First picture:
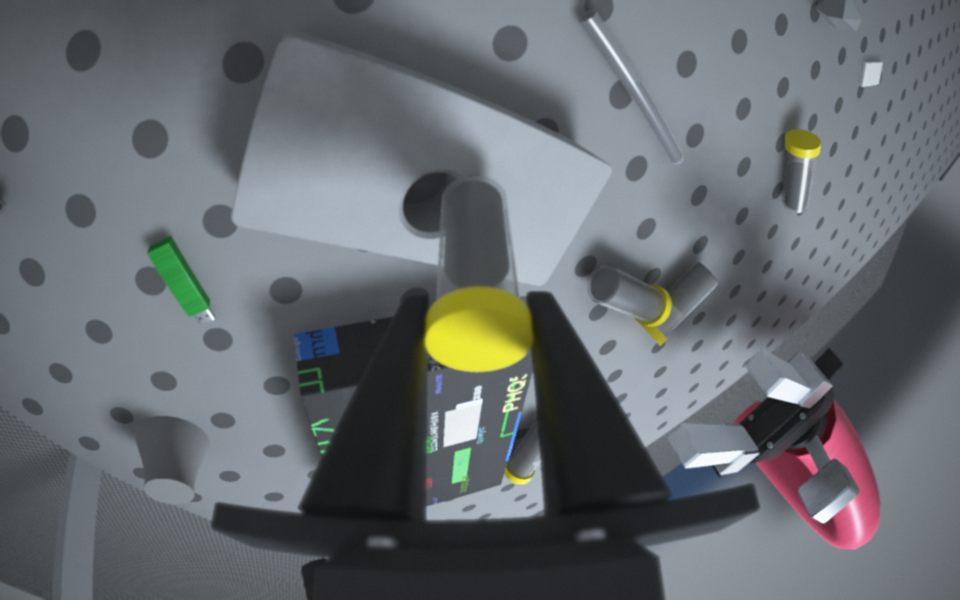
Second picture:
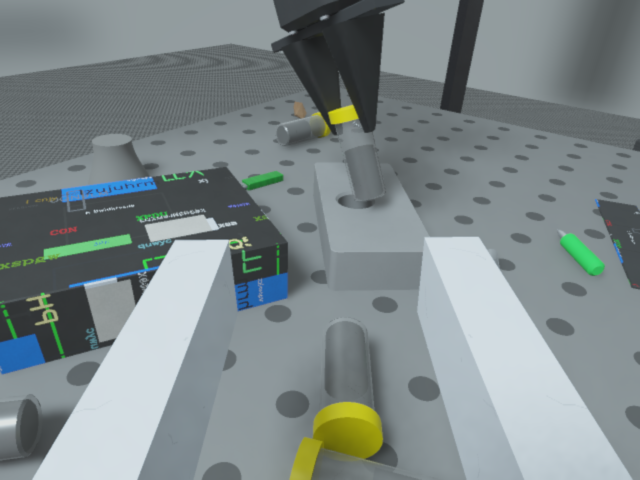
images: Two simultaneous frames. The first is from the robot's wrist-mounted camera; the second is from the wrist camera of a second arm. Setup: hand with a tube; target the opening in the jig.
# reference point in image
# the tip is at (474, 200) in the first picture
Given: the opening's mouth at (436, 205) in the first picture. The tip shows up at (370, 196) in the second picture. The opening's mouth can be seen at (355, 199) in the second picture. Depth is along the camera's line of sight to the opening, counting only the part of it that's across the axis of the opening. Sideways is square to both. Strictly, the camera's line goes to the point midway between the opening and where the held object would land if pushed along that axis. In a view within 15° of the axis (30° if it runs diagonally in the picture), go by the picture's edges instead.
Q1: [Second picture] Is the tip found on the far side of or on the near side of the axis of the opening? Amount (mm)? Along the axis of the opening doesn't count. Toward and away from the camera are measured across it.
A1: Near side, 6.7 mm

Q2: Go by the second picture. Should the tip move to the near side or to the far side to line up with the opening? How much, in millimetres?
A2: Far side, 6.7 mm

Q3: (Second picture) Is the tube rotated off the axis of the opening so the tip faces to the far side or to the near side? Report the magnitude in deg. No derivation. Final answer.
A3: Near side, 10.1°

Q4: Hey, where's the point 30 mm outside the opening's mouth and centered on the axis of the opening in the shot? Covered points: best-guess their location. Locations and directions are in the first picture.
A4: (467, 252)

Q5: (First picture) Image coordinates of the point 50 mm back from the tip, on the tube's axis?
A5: (478, 321)

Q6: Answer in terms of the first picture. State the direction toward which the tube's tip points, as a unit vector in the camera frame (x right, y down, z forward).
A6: [-0.03, -0.76, 0.65]

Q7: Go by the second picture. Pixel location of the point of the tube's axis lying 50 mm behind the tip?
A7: (351, 118)

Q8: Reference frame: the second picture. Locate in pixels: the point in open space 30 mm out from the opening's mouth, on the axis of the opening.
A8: (359, 156)

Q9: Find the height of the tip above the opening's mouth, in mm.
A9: 6.6 mm

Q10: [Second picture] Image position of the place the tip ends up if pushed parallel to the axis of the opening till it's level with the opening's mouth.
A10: (369, 205)

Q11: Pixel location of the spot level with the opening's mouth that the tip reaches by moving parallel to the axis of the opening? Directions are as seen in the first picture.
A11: (467, 192)

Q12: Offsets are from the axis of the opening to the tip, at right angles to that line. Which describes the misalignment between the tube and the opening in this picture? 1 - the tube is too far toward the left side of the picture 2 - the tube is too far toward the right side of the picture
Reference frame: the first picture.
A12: 2

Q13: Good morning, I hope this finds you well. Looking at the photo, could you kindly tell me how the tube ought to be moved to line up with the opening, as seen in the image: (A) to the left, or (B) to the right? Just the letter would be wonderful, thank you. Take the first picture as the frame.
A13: A

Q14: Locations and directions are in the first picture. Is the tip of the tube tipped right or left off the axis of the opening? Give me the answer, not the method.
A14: Right

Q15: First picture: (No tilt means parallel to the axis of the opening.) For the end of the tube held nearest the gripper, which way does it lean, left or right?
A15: left
